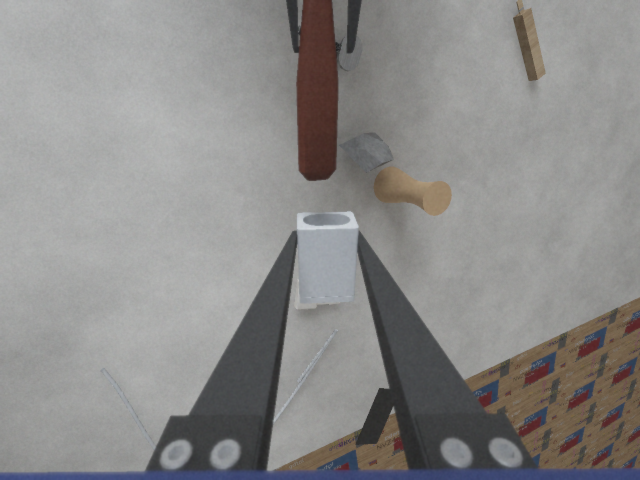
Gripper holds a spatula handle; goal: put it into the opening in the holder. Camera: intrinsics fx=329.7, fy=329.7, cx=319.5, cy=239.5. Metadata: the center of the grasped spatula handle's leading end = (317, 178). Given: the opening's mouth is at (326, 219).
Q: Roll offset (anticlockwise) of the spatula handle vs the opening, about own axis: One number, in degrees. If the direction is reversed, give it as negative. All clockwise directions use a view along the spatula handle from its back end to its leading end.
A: 16
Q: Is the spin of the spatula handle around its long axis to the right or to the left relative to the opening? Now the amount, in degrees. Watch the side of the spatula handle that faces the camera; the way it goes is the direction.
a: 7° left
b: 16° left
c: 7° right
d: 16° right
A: d
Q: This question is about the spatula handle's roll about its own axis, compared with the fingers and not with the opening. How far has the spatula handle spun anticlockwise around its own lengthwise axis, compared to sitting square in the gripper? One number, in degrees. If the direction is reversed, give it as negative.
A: 16
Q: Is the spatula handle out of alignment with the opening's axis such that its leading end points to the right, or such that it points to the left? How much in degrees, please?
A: 0°
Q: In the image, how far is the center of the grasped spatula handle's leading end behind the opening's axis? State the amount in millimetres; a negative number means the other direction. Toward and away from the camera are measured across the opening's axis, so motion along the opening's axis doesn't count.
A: -1
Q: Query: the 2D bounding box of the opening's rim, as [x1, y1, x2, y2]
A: [302, 213, 350, 225]
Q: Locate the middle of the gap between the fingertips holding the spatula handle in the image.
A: (323, 52)
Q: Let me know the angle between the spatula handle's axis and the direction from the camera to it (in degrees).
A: 74
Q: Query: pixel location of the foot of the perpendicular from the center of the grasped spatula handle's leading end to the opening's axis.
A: (326, 178)
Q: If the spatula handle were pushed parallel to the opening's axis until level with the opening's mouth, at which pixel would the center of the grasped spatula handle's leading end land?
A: (317, 220)
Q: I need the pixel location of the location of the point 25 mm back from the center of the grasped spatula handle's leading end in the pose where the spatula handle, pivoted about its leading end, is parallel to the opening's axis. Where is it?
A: (317, 116)
